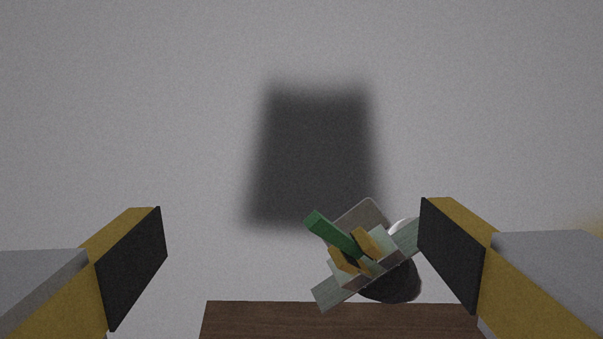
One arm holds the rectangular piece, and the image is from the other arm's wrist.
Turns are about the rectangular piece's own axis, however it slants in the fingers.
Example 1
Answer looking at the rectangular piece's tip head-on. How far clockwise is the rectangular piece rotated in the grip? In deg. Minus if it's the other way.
-9

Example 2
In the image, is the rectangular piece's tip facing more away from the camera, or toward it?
toward

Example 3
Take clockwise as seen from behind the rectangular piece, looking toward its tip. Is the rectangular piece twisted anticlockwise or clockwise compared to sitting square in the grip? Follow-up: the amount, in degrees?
9° clockwise

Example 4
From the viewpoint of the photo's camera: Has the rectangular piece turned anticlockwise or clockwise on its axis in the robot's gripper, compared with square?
anticlockwise
